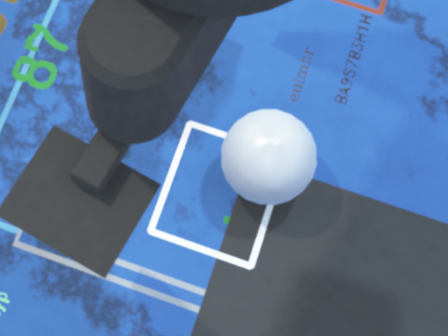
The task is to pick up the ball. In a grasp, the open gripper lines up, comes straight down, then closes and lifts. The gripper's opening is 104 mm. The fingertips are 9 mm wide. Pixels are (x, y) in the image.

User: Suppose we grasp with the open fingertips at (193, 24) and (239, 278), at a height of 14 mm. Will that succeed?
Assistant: No
